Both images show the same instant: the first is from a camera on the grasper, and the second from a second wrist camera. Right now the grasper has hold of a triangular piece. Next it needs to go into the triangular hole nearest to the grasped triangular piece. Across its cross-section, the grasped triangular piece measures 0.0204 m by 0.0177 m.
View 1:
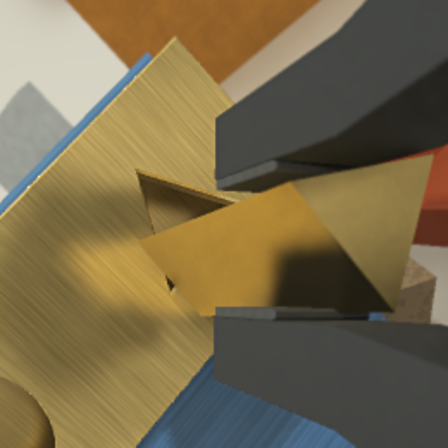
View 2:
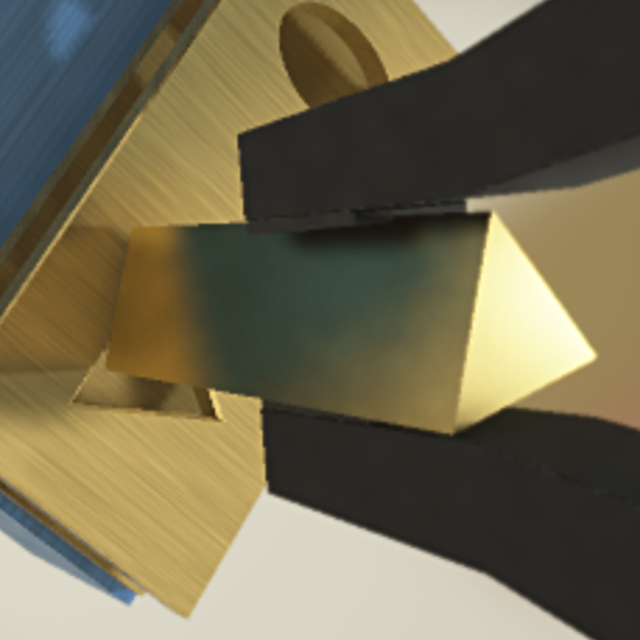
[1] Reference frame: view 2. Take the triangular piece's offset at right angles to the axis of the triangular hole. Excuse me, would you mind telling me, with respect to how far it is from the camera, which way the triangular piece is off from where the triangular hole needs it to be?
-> Too near the camera

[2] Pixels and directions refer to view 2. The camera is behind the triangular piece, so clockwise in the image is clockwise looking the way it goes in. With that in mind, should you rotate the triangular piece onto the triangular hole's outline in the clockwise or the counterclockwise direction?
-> Rotate it in the clockwise direction.

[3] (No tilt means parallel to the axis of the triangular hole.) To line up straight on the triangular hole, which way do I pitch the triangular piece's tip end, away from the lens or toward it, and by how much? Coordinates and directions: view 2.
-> Away from the lens, 2°

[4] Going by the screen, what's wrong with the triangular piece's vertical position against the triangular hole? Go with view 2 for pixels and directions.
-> It's high

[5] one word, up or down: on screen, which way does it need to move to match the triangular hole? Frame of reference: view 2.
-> down
